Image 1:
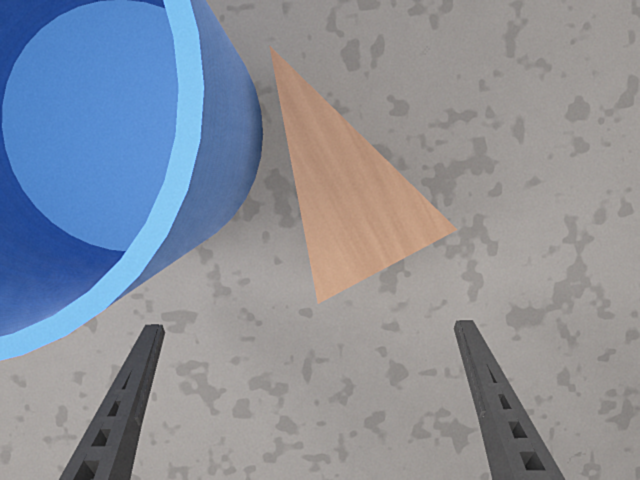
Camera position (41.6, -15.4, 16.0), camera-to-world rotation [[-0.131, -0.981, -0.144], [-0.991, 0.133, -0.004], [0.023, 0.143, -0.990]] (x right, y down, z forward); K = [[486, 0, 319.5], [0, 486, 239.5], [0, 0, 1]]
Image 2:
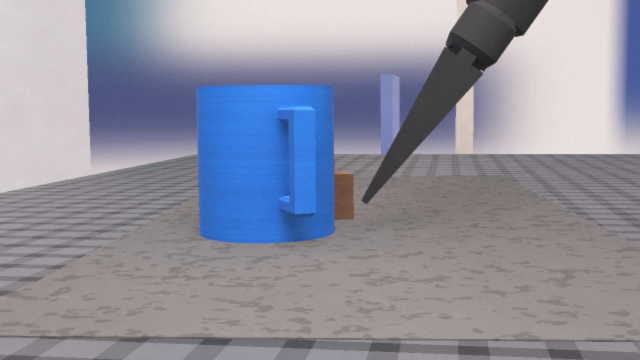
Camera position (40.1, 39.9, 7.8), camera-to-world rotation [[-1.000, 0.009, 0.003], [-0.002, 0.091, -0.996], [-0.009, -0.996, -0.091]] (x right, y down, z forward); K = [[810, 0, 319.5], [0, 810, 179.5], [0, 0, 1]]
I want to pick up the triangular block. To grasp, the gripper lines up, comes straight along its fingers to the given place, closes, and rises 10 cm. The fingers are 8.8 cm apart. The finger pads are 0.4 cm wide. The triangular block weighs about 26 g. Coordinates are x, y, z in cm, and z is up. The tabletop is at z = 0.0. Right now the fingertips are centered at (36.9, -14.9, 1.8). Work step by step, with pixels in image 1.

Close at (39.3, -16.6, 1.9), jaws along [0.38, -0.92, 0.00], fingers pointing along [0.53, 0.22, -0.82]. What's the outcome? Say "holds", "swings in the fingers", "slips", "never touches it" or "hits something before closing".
Open fingertips: (228, 317) and (489, 169)
Their height above the table: 1.9 cm
Way in: clear.
The fingers overlap it by 1.4 cm from their tips.
Width at the pads: 4.2 cm
Once gripped, the pads press on it head-on.
Weight: about 26 g
Center of mass: (345, 193)
The pads can hold that.
Answer: holds
